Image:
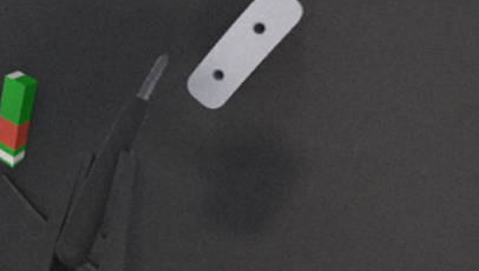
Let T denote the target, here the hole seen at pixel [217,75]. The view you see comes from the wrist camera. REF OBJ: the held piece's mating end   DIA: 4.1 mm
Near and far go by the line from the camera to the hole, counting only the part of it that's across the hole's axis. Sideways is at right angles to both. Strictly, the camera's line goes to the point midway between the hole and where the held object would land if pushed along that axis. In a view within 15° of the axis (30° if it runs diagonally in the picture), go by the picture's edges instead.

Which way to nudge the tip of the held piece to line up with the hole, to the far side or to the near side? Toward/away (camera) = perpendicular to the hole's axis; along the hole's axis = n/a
Near side

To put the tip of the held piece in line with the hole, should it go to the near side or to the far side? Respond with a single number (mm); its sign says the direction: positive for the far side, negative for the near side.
-14.5

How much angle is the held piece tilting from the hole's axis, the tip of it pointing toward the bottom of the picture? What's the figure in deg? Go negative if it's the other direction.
-18

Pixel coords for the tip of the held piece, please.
(166, 53)

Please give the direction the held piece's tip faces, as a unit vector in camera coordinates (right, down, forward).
[0.00, -0.71, 0.70]

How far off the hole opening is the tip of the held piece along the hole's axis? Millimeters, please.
1.1 mm

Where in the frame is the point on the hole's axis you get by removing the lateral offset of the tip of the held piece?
(217, 76)

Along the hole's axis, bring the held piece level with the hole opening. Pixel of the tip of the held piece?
(167, 53)

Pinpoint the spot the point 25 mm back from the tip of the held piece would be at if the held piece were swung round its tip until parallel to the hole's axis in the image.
(143, 63)
